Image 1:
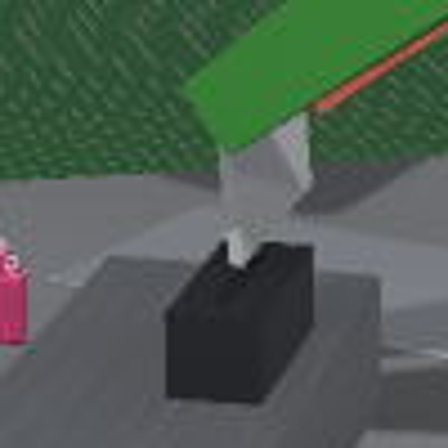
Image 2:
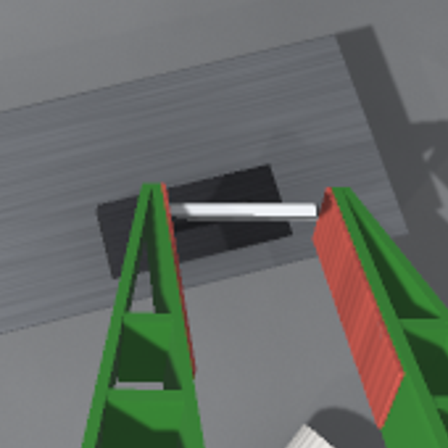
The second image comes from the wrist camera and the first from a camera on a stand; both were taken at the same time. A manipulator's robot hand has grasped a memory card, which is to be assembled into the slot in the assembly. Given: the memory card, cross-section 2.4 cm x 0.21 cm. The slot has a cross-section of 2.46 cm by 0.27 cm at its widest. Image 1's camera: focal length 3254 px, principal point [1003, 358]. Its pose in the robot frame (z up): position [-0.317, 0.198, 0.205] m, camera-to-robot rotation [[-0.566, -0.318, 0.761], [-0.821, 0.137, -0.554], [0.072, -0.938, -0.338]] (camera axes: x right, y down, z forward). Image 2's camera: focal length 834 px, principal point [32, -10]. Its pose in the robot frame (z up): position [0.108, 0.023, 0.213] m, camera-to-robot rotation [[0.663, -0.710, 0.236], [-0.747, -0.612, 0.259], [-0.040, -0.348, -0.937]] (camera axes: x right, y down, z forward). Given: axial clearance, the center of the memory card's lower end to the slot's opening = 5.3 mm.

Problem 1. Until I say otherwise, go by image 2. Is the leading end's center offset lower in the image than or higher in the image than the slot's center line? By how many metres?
0.000 m
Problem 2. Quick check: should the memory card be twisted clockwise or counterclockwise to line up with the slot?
counterclockwise
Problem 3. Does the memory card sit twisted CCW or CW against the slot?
It sits twisted 14° CW.
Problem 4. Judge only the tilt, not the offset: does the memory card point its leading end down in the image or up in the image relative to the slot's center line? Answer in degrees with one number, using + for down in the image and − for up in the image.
-4
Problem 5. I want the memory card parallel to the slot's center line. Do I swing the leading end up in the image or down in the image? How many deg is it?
down, 4°
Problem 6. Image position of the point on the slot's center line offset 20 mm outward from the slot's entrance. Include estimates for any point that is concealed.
[210, 209]
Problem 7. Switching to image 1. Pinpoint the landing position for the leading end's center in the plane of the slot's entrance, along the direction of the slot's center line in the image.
[271, 256]
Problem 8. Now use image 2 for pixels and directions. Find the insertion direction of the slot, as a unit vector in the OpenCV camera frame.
[0.04, 0.35, 0.94]
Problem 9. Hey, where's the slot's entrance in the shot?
[194, 219]
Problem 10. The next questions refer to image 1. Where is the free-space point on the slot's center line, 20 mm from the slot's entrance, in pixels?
[240, 153]
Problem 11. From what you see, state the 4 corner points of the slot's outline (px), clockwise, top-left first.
[251, 252], [269, 253], [231, 304], [213, 302]
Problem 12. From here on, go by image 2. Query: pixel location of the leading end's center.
[255, 215]
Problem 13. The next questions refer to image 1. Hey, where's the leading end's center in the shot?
[271, 225]
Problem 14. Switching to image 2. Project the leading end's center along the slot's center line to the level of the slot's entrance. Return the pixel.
[249, 217]
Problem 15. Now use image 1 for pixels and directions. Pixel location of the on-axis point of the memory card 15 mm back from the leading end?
[264, 145]
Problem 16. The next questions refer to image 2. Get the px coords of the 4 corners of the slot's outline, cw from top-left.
[133, 227], [251, 198], [255, 212], [137, 241]
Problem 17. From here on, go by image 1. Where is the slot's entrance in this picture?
[241, 277]
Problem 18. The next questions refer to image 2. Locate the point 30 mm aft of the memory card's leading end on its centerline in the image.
[239, 210]
